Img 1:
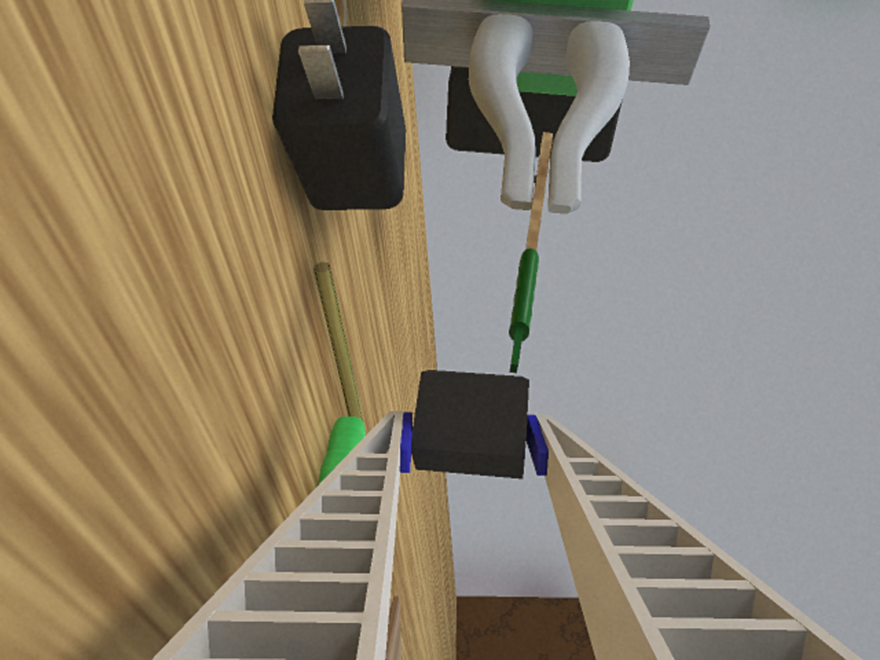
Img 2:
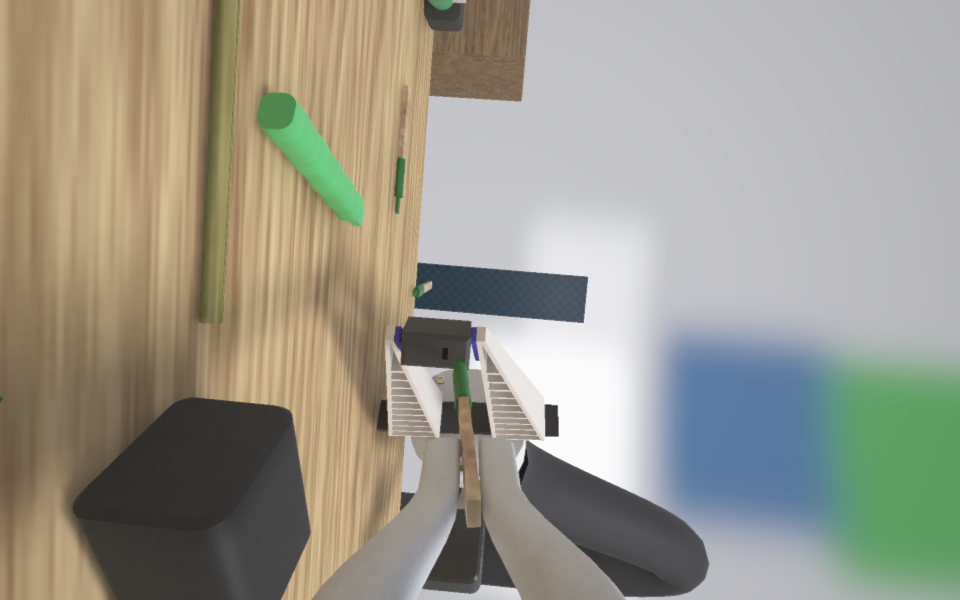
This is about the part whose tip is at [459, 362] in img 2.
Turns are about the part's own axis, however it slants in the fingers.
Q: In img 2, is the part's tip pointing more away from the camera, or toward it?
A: away
